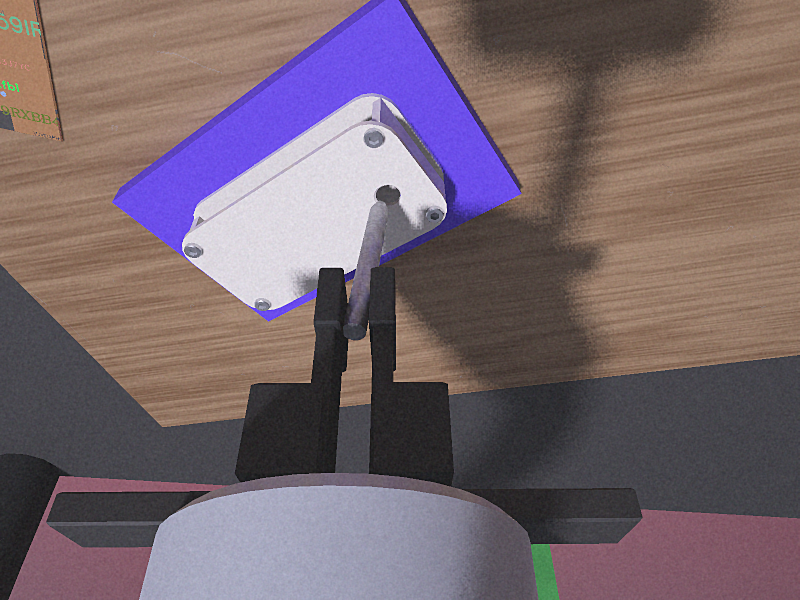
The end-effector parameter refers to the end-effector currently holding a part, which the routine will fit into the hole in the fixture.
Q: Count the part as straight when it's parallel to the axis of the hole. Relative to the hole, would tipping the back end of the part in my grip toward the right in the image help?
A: Yes
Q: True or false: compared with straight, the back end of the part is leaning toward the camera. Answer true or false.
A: true
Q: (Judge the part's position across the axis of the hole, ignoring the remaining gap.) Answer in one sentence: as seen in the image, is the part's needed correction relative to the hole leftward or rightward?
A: Its needed correction is rightward.
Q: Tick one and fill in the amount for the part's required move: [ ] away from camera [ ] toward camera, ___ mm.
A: Away from camera, 1.4 mm
